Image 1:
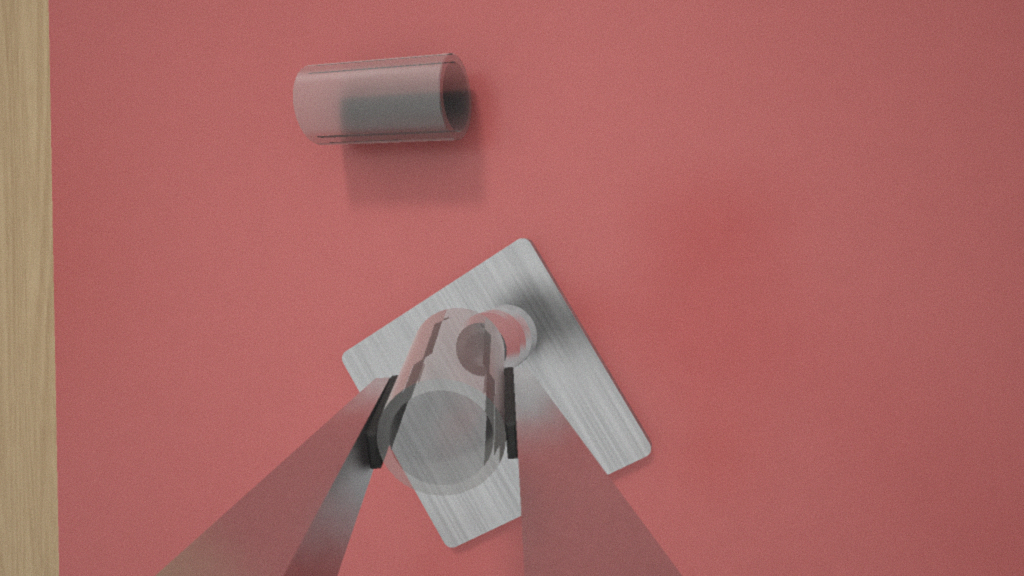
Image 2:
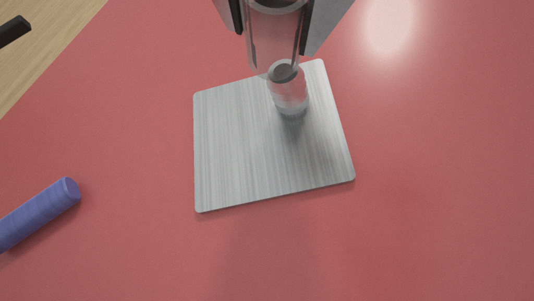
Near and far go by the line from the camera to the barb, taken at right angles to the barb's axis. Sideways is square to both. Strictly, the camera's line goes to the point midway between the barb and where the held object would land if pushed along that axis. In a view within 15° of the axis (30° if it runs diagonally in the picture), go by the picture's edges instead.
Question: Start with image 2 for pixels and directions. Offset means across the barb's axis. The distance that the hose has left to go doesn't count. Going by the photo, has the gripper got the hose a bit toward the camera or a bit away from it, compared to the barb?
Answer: A bit away from the camera, 2 mm.

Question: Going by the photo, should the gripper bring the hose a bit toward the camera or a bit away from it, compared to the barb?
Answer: A bit toward the camera, 2 mm.

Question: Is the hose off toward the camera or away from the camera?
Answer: away from the camera

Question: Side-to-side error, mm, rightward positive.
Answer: -2 mm

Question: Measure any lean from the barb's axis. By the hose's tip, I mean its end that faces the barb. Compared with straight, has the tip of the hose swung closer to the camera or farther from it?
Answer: farther

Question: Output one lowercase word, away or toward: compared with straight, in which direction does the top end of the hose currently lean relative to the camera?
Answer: toward

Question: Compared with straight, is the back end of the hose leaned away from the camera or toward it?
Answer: Toward the camera

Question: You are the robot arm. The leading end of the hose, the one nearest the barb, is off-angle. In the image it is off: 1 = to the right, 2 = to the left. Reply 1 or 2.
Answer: 2

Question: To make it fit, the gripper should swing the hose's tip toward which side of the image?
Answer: Right
